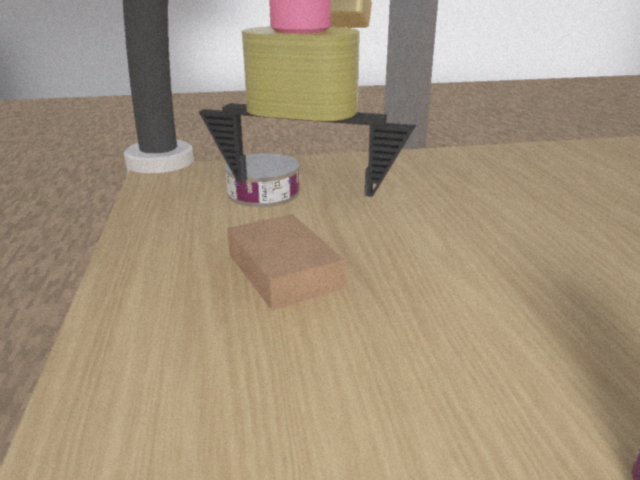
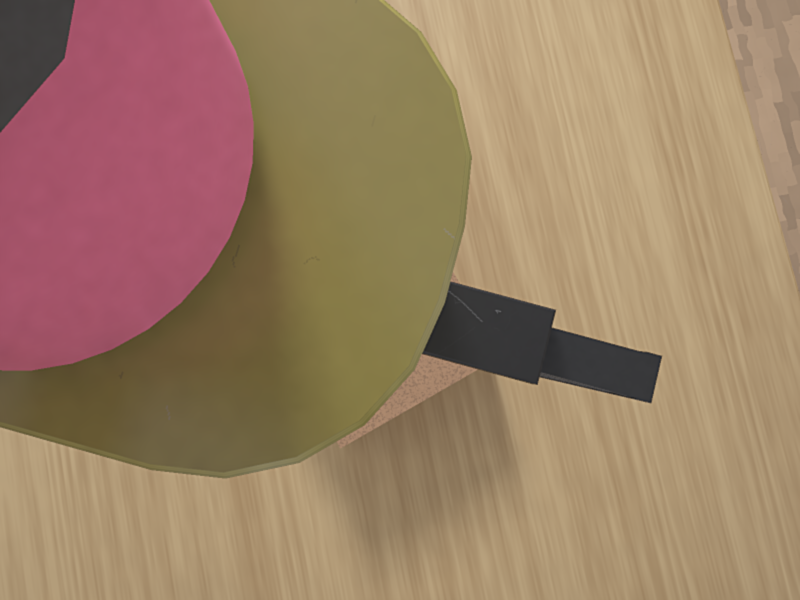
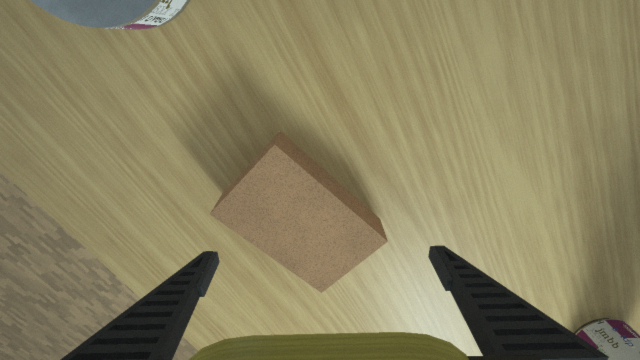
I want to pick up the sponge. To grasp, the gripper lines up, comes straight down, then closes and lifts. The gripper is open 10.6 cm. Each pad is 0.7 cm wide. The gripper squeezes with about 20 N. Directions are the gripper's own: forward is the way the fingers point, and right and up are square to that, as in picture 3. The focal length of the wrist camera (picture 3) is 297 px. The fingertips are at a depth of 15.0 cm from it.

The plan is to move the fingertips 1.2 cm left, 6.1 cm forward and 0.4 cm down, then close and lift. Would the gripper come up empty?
Yes.

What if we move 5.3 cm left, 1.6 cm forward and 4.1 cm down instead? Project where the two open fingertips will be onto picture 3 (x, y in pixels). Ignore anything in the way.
[152, 294] and [324, 290]

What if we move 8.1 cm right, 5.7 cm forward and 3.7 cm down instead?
[361, 241] and [507, 238]

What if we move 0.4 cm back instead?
[216, 262] and [431, 257]

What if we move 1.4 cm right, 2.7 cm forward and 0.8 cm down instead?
[258, 235] and [435, 231]
